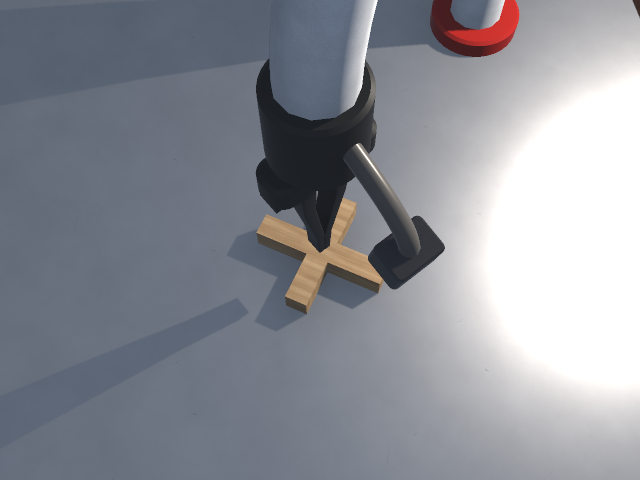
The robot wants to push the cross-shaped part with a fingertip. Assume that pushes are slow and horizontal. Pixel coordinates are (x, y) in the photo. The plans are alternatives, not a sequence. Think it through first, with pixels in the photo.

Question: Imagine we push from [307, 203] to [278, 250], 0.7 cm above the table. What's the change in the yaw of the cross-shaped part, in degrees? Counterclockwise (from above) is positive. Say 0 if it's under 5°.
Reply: Center of mass: [321, 253]
Looking along the push, its line passes 3.7 cm right of the center of mass.
Pushing on the right turns it counterclockwise.
Answer: 27

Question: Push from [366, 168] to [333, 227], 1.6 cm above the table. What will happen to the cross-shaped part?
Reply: Center of mass: [321, 253]
Looking along the push, its line passes 0.2 cm right of the center of mass.
That leaves almost no lever to turn it.
Answer: It slides along with almost no turn.

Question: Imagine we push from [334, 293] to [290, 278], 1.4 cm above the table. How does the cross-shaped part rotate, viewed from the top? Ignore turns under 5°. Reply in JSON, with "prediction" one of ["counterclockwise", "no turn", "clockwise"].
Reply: Center of mass: [321, 253]
Looking along the push, its line passes 3.3 cm left of the center of mass.
Pushing on the left turns it clockwise.
Answer: {"prediction": "clockwise"}

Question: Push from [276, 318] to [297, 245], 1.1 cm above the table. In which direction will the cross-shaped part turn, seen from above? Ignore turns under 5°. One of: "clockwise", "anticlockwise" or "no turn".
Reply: Center of mass: [321, 253]
Looking along the push, its line passes 2.3 cm left of the center of mass.
Pushing on the left turns it clockwise.
Answer: clockwise

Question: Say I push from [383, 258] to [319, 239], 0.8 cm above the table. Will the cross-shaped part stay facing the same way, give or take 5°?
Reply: Center of mass: [321, 253]
Looking along the push, its line passes 1.4 cm right of the center of mass.
Pushing on the right turns it counterclockwise.
Answer: No.

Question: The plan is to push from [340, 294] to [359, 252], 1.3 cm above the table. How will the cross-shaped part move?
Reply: Center of mass: [321, 253]
Looking along the push, its line passes 3.1 cm right of the center of mass.
Pushing on the right turns it counterclockwise.
Answer: It slides, and turns counterclockwise by about 30° (seen from above).

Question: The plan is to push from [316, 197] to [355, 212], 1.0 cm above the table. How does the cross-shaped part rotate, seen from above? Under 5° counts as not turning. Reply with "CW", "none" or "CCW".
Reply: Center of mass: [321, 253]
Looking along the push, its line passes 5.0 cm left of the center of mass.
Pushing on the left turns it clockwise.
Answer: CW

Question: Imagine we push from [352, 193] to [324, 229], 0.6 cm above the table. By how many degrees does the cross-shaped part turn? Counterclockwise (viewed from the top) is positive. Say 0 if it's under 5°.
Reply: Center of mass: [321, 253]
Looking along the push, its line passes 1.3 cm right of the center of mass.
Pushing on the right turns it counterclockwise.
Answer: 7
